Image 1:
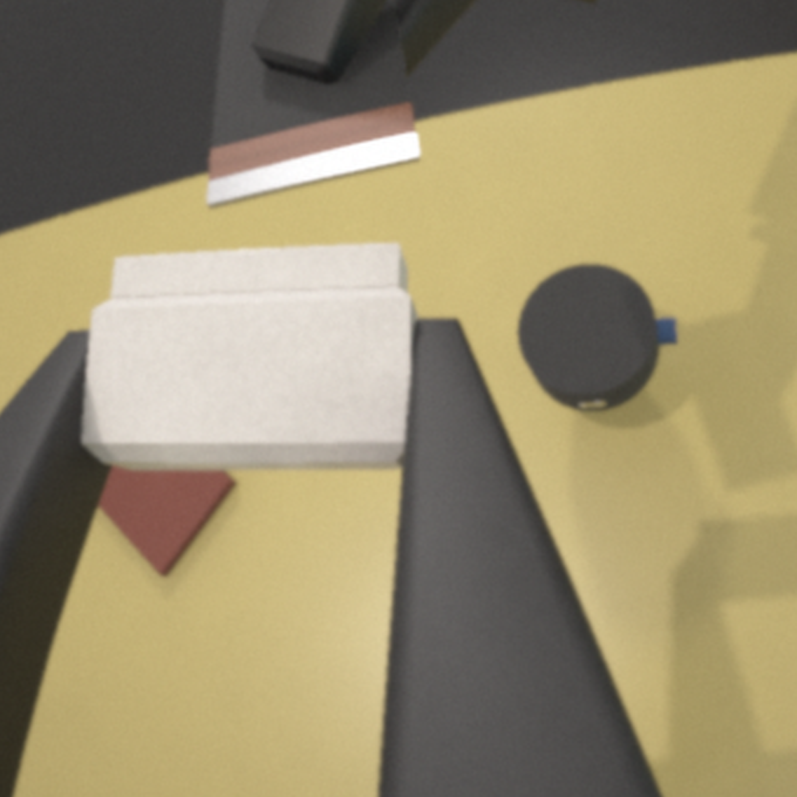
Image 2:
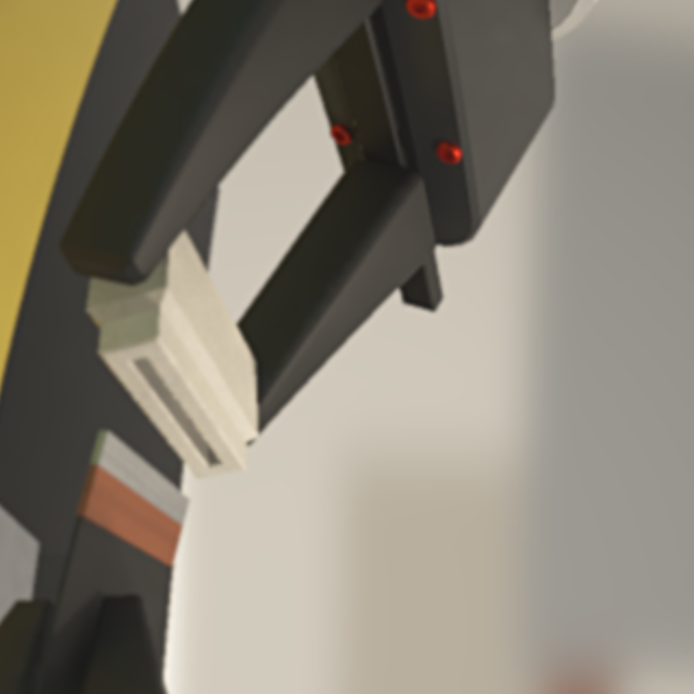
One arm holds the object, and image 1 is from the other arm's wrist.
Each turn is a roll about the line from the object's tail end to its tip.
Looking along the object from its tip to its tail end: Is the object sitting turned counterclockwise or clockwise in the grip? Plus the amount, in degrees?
11.4° clockwise

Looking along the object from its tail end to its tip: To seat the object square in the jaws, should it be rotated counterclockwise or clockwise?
clockwise

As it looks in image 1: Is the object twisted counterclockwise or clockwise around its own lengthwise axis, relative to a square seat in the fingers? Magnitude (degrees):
11.4° clockwise
